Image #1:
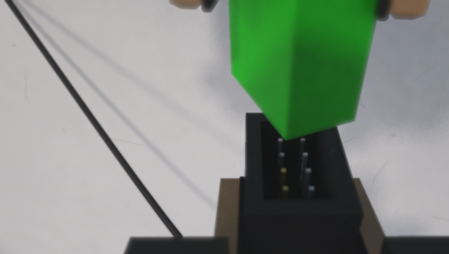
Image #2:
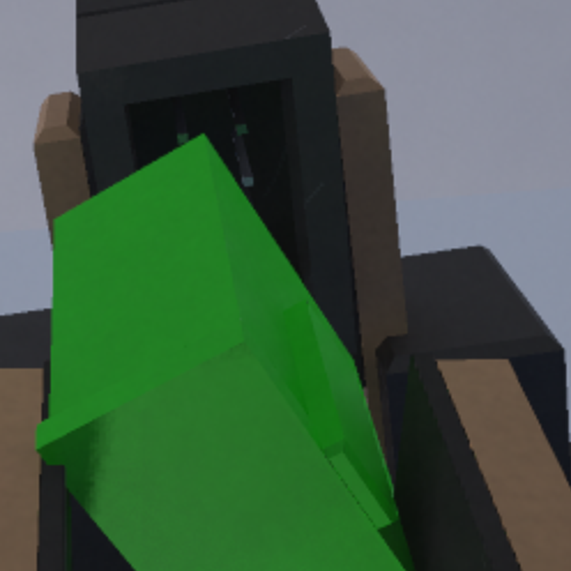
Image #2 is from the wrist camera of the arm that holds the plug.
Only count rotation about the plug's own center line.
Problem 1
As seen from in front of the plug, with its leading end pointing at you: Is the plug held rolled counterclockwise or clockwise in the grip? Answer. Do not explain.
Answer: clockwise

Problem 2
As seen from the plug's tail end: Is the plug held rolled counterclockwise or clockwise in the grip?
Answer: counterclockwise
